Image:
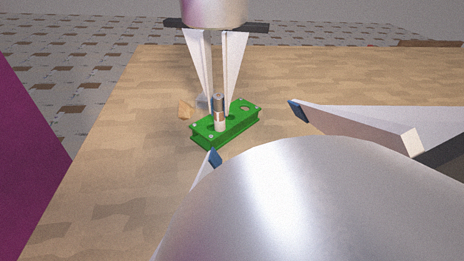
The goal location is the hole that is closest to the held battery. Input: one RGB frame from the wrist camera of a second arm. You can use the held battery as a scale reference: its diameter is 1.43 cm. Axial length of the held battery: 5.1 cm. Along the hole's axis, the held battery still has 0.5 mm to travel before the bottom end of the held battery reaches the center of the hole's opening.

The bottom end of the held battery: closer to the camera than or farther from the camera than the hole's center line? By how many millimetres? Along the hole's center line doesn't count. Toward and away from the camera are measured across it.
4.7 mm closer

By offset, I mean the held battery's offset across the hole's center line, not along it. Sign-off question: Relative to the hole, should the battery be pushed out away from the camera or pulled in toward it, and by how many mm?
Out away from the camera, 4.7 mm

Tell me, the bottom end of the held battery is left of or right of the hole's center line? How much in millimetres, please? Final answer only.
9.8 mm right

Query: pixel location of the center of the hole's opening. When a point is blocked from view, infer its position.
x=212, y=126

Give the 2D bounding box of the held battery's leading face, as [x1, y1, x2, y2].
[214, 125, 225, 132]

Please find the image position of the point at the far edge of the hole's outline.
x=212, y=122

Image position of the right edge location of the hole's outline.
x=218, y=126

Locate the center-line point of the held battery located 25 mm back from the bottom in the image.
x=219, y=113

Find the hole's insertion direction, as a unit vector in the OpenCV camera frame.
[-0.06, 0.76, 0.65]

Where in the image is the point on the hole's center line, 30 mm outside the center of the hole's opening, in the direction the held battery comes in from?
x=212, y=107

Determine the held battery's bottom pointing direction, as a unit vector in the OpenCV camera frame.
[0.00, 0.76, 0.65]

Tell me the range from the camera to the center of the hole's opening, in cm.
27.6 cm

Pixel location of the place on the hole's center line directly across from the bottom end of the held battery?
x=212, y=126
